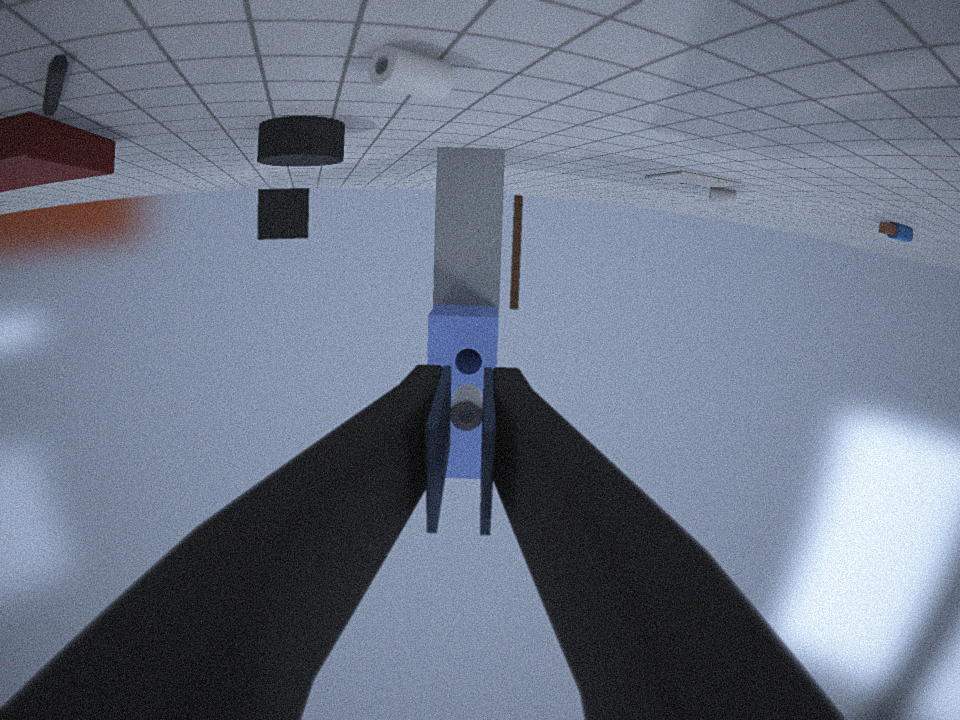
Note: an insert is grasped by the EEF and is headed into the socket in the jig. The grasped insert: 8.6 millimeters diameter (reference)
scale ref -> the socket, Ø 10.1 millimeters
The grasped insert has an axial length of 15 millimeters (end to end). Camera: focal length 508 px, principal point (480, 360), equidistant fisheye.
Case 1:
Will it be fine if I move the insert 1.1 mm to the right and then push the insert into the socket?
Not yet. That move goes the wrong way. Move the insert 1.1 mm to the left. Then guide it straight in.
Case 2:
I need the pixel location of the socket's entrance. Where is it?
(468, 361)
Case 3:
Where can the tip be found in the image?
(467, 398)
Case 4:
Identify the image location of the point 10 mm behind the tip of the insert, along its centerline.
(466, 409)
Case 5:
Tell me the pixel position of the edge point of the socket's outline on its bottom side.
(468, 374)
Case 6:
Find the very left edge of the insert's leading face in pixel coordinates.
(453, 398)
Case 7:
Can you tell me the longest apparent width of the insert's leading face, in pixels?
29
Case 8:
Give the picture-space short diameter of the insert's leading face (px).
28
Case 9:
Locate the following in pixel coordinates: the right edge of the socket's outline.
(481, 361)
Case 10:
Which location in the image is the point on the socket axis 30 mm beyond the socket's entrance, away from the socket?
(465, 385)
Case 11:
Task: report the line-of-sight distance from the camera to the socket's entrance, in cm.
18.8 cm
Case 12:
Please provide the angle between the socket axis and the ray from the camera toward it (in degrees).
14
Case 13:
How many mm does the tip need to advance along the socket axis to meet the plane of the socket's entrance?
Unclear when looking along the axis: about 26 to 45 mm. A look from the side would settle it.
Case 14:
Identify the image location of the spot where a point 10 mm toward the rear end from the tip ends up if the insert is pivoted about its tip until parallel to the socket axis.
(466, 409)
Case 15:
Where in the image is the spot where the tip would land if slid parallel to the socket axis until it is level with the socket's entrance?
(471, 362)
